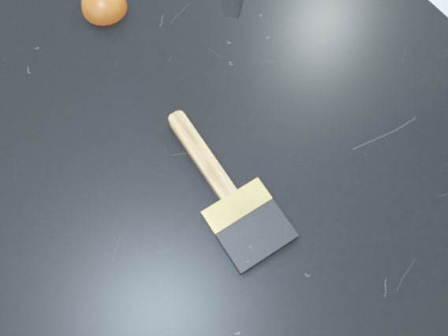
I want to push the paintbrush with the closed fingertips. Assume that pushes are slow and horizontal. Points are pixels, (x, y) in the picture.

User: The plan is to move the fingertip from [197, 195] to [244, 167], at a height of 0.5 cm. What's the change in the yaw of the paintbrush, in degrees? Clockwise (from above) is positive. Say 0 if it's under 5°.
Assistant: 32
